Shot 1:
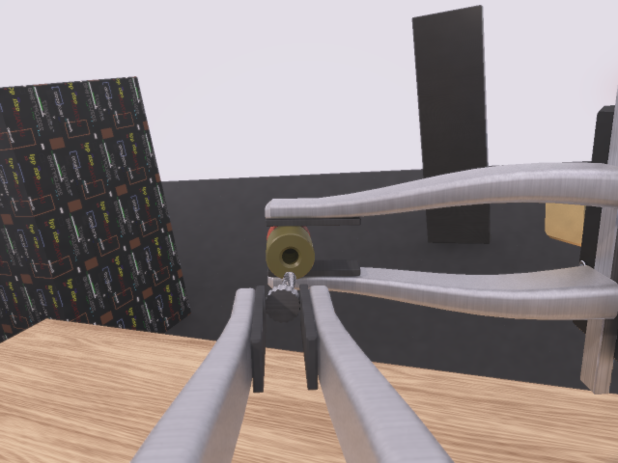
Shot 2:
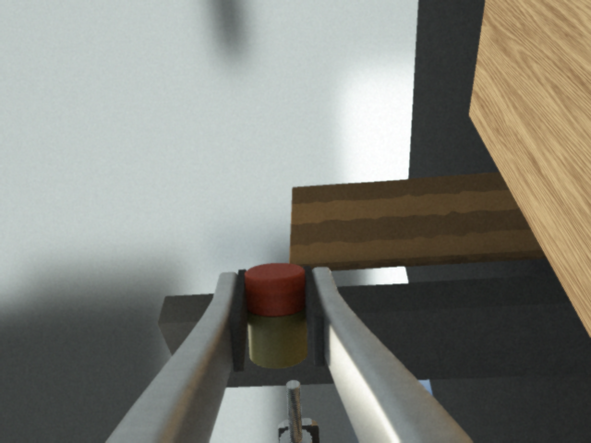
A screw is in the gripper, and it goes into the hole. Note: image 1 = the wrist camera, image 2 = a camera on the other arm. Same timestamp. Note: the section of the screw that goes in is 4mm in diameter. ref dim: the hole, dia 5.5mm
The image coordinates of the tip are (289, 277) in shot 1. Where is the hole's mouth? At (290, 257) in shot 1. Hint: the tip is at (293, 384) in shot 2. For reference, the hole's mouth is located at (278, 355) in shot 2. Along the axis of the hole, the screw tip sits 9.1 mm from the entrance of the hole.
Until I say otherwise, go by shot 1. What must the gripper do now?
Tilt the screw's back end 7 deg right, pivoting on its tip. Shift the screw 1 mm right and 4 mm towards the camera. Then guide it straight in.
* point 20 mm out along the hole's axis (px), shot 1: (292, 278)
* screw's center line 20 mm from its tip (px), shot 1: (283, 303)
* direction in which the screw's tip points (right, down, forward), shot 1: [0.05, -0.25, 0.97]
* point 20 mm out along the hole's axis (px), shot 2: (281, 421)
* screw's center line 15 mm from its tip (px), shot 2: (295, 428)
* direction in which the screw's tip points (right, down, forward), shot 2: [-0.04, -0.96, -0.29]
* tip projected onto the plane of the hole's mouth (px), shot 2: (292, 353)
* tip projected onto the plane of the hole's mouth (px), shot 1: (289, 268)
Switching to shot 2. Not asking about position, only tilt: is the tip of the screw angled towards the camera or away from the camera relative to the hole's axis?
towards
